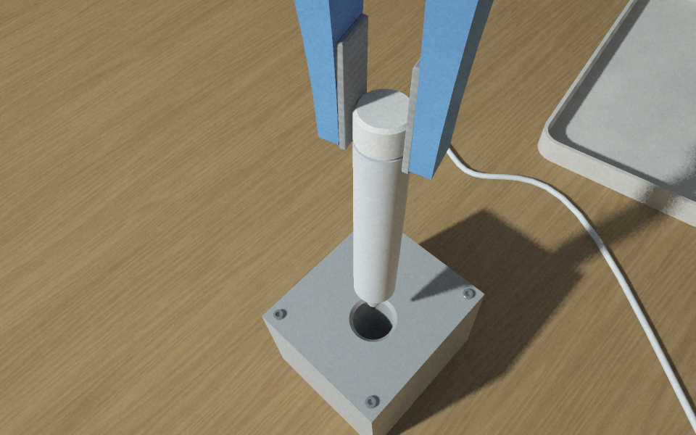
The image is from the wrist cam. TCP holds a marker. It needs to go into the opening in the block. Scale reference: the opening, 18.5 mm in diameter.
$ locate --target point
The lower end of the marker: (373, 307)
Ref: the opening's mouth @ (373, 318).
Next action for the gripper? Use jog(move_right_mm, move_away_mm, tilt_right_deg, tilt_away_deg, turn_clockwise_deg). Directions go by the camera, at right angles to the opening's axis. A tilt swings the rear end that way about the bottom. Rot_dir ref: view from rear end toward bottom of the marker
jog(-0.2, 0.9, -3, -3, 0)
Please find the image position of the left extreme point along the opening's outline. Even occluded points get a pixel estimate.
(352, 319)
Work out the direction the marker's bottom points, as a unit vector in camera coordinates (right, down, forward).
[0.01, 0.58, 0.82]
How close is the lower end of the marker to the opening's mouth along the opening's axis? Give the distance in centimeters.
1.50 cm
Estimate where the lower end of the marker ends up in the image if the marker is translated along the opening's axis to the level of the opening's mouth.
(373, 320)
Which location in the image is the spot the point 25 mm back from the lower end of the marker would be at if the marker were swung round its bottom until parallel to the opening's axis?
(372, 281)
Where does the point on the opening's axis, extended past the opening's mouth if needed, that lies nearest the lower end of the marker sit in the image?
(372, 305)
